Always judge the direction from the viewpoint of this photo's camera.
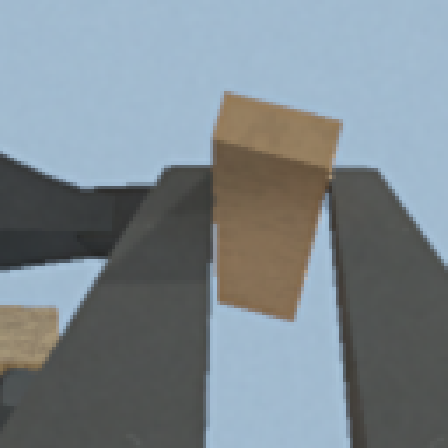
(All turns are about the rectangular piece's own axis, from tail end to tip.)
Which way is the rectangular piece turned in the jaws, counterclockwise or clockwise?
Clockwise

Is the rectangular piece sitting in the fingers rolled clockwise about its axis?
Yes
